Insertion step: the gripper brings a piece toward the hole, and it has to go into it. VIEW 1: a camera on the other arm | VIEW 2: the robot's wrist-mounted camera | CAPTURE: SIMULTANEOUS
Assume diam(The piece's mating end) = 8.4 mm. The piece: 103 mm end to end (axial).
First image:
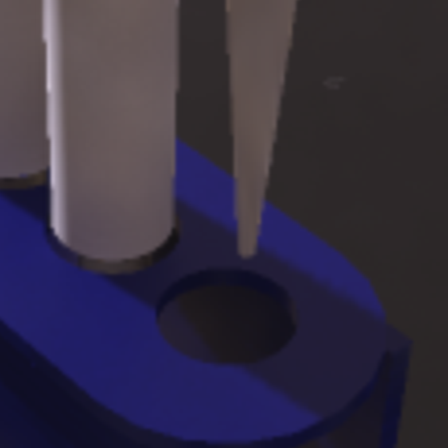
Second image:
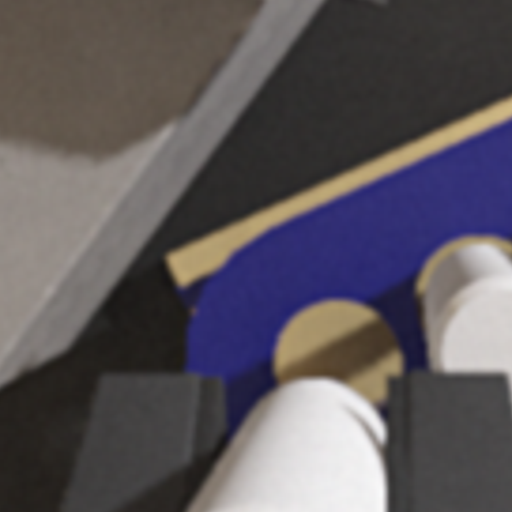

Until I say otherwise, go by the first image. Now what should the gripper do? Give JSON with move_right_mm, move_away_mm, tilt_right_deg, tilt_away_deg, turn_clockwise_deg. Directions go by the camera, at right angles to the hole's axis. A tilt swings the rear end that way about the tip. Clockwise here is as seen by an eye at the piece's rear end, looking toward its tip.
{"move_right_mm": -1.6, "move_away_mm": -0.7, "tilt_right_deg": 0, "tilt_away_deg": 0, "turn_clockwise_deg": 0}
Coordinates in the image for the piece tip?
(246, 251)
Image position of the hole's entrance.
(227, 315)
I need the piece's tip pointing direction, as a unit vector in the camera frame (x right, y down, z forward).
[-0.06, 0.74, 0.67]
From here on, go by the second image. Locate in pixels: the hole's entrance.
(337, 364)
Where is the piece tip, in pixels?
(335, 388)
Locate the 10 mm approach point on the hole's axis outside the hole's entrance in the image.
(334, 374)
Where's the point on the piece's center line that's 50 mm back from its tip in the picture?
(310, 463)
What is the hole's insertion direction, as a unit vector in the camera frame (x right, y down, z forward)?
[0.00, -0.02, 1.00]
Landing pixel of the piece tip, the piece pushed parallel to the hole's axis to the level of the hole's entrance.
(338, 379)
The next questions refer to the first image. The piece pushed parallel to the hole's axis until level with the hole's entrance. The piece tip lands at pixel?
(242, 311)
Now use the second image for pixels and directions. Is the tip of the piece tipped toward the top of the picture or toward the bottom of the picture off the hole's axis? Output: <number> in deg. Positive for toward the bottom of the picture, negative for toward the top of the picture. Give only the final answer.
0.1
